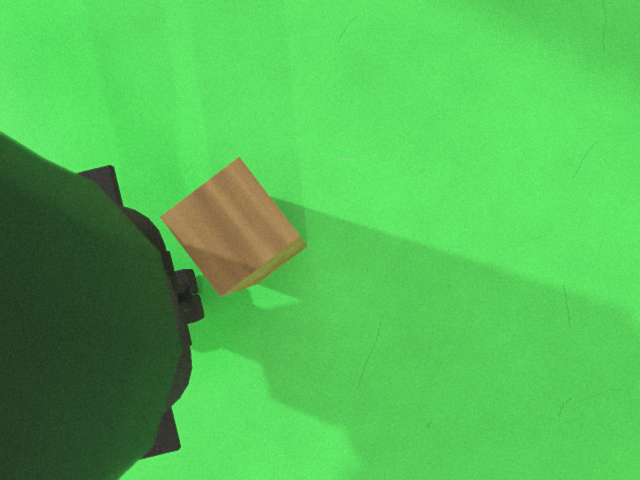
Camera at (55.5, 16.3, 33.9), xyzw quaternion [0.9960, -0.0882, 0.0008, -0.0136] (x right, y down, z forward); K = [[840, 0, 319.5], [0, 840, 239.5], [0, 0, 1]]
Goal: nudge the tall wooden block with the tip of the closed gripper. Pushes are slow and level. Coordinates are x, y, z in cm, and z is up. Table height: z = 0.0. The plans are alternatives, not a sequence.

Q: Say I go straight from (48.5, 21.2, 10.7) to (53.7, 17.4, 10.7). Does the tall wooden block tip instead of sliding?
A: Yes.

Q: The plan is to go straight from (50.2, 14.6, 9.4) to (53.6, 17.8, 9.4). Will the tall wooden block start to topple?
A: Yes.
